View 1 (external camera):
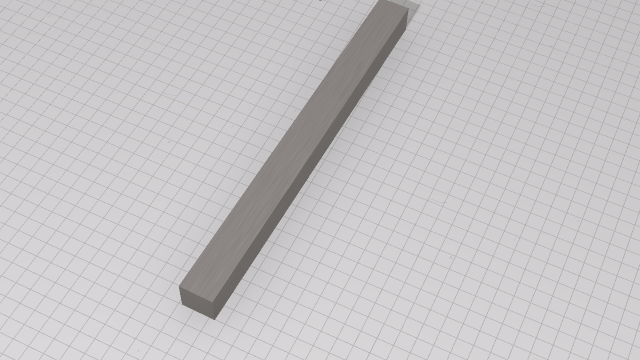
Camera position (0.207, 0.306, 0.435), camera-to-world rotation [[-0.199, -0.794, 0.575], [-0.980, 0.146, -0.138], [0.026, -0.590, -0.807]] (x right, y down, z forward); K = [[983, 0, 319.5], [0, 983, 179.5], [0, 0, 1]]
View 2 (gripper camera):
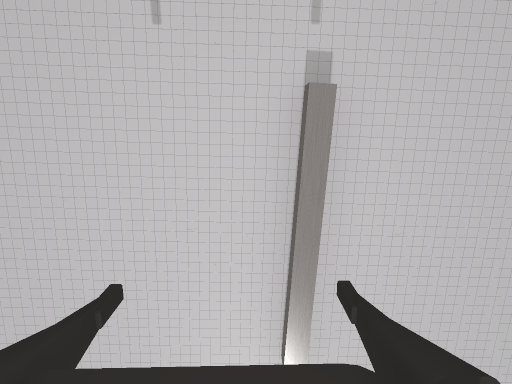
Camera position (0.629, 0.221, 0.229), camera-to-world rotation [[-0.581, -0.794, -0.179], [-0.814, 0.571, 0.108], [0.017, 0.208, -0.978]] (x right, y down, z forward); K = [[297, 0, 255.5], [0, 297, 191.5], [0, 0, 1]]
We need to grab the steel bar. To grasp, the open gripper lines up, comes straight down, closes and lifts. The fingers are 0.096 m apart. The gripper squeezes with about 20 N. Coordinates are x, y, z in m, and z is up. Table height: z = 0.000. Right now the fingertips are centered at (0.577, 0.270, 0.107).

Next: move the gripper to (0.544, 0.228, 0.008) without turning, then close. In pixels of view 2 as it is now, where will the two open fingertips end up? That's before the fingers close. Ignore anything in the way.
(245, 226) and (368, 224)

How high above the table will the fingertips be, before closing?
0.008 m

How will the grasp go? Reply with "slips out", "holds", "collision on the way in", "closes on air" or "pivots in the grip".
holds
